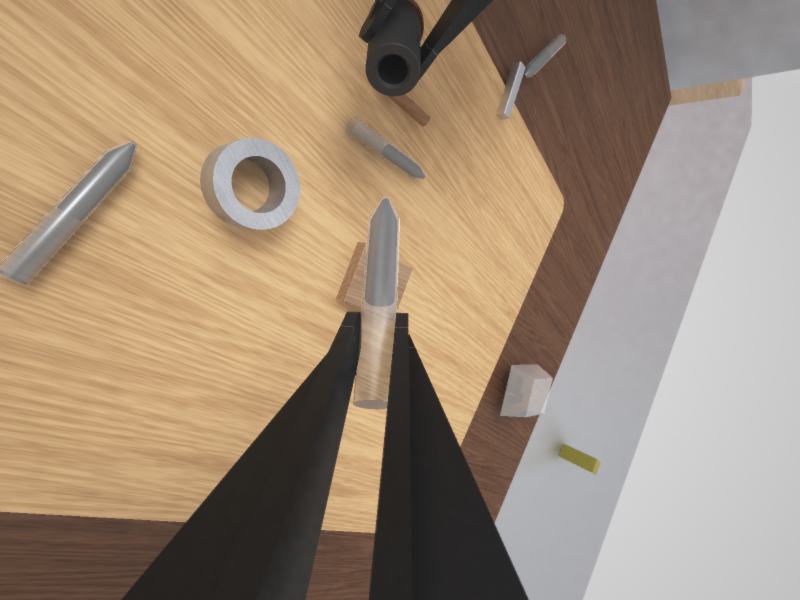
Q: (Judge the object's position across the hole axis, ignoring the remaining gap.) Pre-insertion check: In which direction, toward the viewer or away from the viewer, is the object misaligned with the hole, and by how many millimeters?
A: Away from the viewer, 2.4 mm

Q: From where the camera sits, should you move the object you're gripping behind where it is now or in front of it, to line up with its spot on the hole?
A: In front

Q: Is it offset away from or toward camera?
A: Away
